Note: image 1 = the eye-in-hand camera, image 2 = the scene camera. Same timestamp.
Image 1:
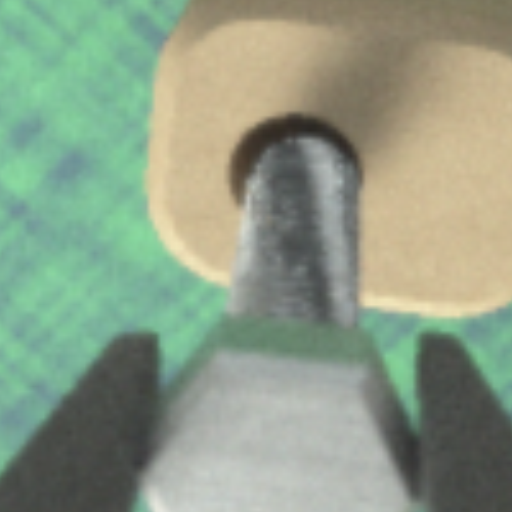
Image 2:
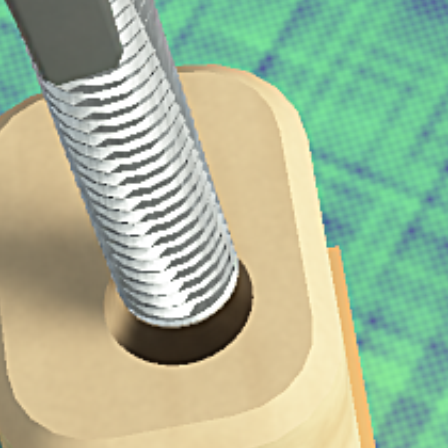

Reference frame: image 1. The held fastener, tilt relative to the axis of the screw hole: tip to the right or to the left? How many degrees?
Left, 3°
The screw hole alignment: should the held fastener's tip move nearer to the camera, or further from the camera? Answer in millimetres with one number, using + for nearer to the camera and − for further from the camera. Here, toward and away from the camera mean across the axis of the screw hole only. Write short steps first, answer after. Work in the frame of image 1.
Image 1: tip at x=304, y=189, screw hole at x=295, y=177
Image 2: tip at x=179, y=278, screw hole at x=178, y=300
Let g be the gap along the axis, d the offset away from image 1's camera, and s the offset to the right in image 1
s ≈ 0.8 mm
In image 1 it looks 0.7 mm out along the axis: 0.36 g + 0.93 d - 0.01 s = 0.7
In image 2 it looks 1.3 mm out along the axis: 0.51 g - 0.16 d + 0.84 s = 1.3
Solving: g = 1.3 mm, d = 0.3 mm
Answer: 0.3
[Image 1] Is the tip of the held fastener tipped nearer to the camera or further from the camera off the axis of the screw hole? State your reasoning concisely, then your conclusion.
Tip at x=304, y=189
30 mm back along its center line: x=290, y=352
If it were straight, that would be at x=257, y=381
The difference has a component of 35.2 px nearer to the camera
At about 16.17 px/mm, that's 35.2 / 16.17 = 2.2 mm
Its tail end leans asin(2.2 / 30) = 4° that way, so its tip points further from the camera
Answer: Further
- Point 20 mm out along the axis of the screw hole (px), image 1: x=265, y=292
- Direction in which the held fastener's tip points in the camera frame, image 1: [0.00, -0.28, 0.96]
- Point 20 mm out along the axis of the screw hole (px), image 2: x=139, y=131
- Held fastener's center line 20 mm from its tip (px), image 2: x=115, y=97
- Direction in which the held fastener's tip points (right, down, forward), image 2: [0.08, 0.60, 0.80]
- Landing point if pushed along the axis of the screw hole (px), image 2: x=181, y=288
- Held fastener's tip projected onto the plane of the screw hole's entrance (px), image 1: x=306, y=183
